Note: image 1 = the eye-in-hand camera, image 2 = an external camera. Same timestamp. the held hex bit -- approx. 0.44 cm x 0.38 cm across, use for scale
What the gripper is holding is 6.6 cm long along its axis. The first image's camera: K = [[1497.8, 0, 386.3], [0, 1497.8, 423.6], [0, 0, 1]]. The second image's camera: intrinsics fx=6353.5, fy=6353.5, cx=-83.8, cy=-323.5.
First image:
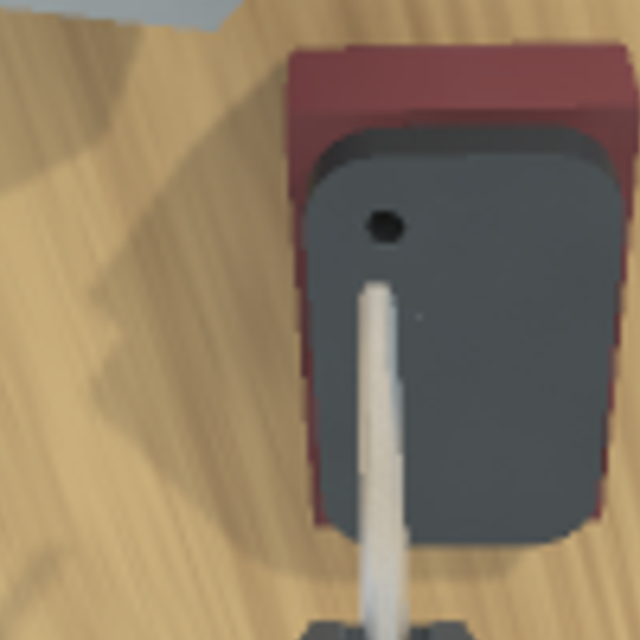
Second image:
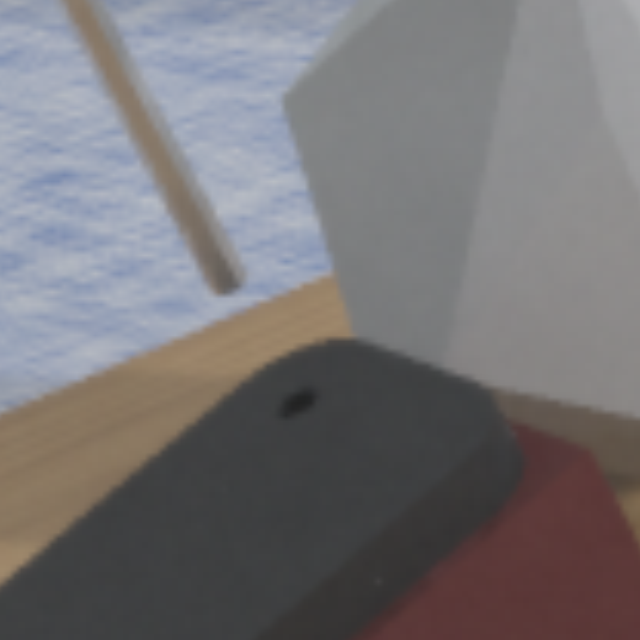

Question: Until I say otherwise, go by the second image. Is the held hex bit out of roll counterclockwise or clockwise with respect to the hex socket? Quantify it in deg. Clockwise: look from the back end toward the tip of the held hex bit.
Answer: Unclear from this view: probably between 22 deg clockwise and 22 deg counterclockwise. A closer look or another angle would help.
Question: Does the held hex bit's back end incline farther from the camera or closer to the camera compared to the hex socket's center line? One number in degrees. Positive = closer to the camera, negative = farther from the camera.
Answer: 1
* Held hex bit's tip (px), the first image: (376, 296)
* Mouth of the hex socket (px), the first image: (385, 229)
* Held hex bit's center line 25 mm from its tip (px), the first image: (380, 432)
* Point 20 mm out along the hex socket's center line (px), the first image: (385, 322)
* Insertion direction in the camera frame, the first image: [0.00, -0.65, 0.76]
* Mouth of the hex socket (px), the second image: (295, 401)
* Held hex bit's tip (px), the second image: (231, 285)
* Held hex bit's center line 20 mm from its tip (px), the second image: (151, 136)
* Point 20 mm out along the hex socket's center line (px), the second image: (215, 254)
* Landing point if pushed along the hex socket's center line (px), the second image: (292, 397)
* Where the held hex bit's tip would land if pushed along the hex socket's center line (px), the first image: (376, 227)
